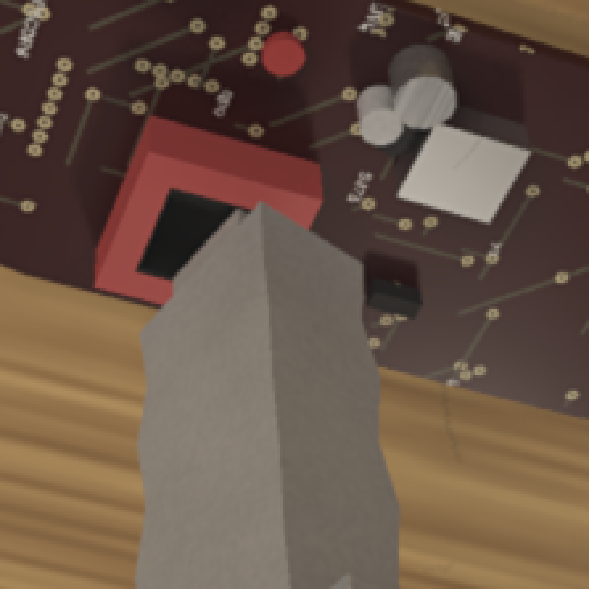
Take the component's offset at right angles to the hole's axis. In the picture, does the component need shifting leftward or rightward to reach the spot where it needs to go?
It needs shifting leftward.

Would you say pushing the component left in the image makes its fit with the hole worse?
No

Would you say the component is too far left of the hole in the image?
No

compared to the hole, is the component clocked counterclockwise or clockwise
clockwise

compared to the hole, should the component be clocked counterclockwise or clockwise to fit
counterclockwise

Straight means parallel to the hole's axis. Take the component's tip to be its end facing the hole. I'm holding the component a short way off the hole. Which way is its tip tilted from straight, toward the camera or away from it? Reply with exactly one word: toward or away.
away

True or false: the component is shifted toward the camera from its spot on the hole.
True

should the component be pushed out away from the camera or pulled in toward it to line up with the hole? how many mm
pushed out away from the camera, 4 mm
